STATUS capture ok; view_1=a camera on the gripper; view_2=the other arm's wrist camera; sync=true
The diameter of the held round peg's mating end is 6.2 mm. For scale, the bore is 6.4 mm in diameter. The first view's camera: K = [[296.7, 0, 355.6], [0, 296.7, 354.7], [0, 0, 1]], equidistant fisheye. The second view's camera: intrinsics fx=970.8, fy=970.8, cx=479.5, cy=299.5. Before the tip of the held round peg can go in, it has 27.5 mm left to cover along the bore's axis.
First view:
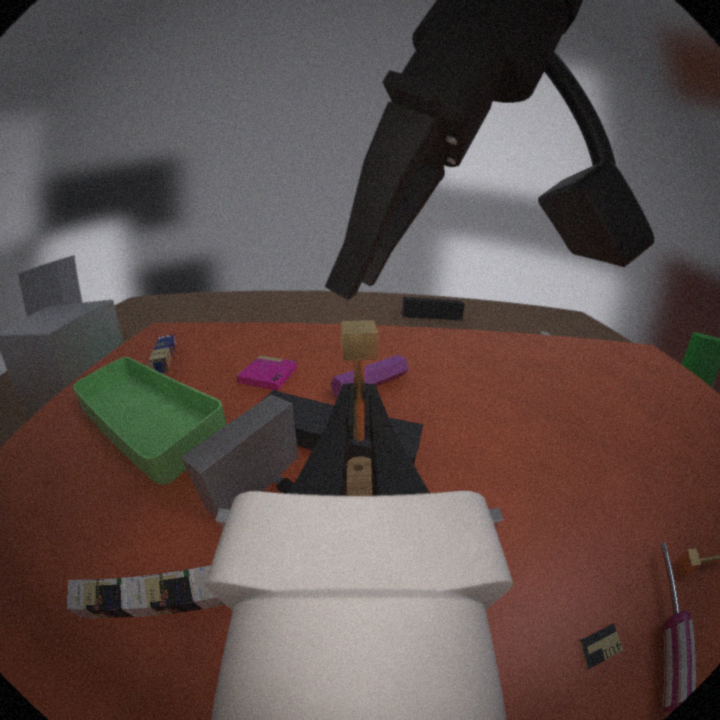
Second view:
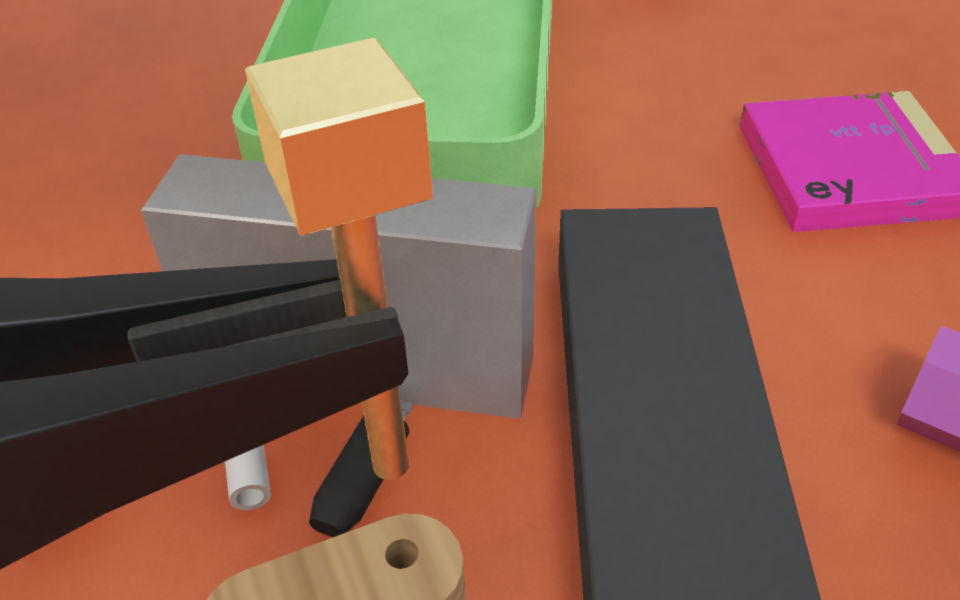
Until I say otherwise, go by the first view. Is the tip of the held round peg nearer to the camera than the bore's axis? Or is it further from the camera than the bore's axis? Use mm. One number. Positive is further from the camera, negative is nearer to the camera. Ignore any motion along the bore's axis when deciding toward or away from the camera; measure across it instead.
0.5
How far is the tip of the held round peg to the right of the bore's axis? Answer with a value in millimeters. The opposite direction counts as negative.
-0.4
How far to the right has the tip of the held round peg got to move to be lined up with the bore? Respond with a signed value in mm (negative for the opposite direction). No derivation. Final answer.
0.4
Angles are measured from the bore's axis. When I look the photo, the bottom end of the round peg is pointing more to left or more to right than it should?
right
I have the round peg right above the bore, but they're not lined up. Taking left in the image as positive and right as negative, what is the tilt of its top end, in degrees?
2°
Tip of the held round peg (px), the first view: (359, 437)
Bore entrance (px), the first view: (358, 467)
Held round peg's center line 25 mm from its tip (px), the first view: (359, 405)
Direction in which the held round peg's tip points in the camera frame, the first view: [0.01, 0.90, 0.44]
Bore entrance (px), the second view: (401, 553)
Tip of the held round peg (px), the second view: (391, 465)
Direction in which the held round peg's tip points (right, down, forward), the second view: [0.04, 0.74, 0.67]
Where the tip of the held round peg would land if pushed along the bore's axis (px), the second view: (404, 551)
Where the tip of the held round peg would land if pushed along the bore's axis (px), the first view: (357, 467)
